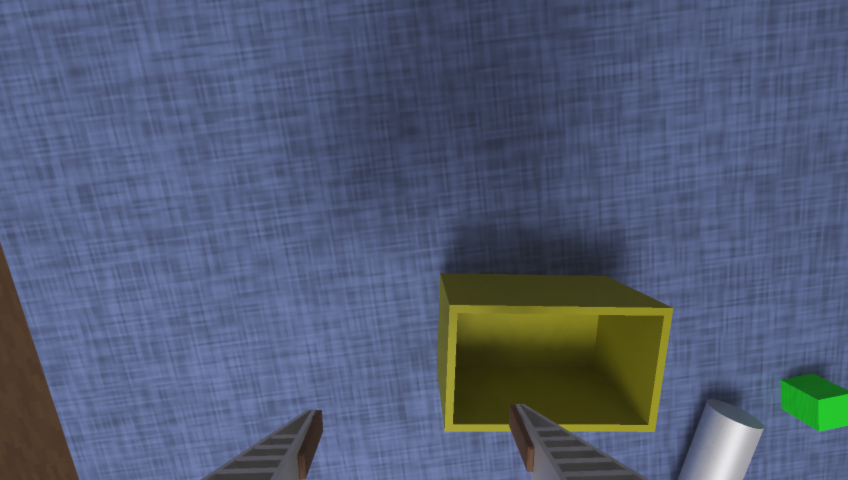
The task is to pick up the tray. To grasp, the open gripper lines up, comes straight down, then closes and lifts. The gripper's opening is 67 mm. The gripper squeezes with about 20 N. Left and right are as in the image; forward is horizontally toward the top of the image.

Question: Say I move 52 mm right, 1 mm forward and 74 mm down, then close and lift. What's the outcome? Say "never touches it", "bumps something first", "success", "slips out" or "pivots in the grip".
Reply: bumps something first

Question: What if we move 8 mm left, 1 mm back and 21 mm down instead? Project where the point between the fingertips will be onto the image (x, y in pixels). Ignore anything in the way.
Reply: (397, 386)

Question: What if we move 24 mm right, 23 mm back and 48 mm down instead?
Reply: (462, 393)

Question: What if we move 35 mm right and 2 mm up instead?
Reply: (514, 418)

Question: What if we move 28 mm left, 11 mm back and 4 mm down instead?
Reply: (341, 438)
